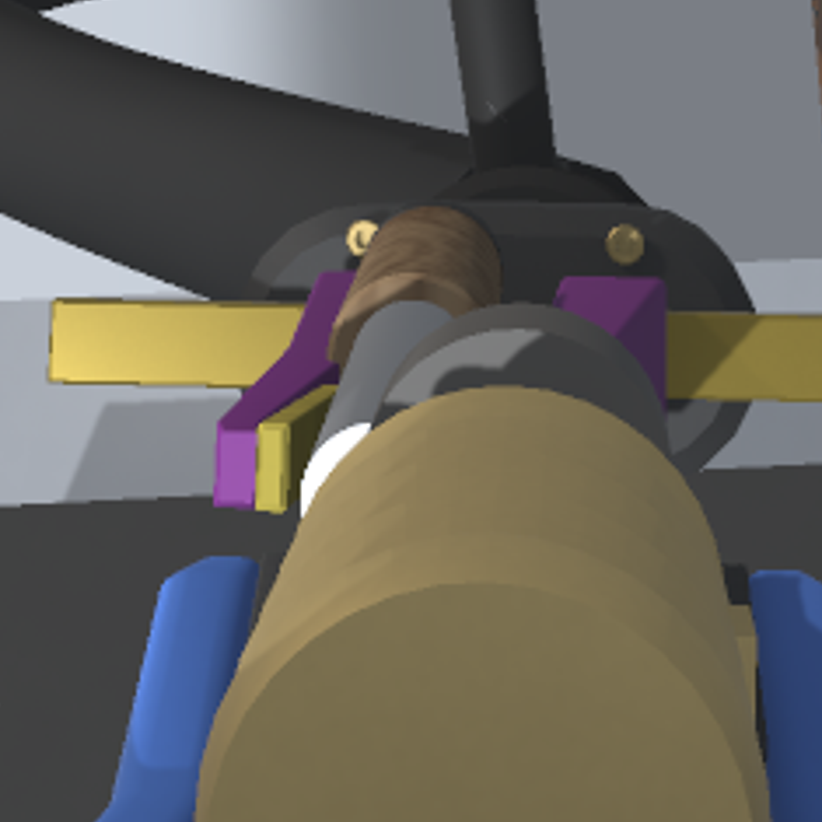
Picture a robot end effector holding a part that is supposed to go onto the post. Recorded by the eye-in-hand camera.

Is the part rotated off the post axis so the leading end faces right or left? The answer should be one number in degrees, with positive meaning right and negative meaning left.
1
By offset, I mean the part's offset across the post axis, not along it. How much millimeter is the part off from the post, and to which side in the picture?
10.5 mm to the right
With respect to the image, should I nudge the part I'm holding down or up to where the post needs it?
down
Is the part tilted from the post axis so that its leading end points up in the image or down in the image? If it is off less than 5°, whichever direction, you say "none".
none
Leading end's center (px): (520, 451)
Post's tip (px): (377, 500)
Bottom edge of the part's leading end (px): (520, 602)
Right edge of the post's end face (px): (454, 499)
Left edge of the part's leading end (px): (371, 451)
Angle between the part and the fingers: 24°
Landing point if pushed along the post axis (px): (520, 450)
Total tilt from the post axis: 1°
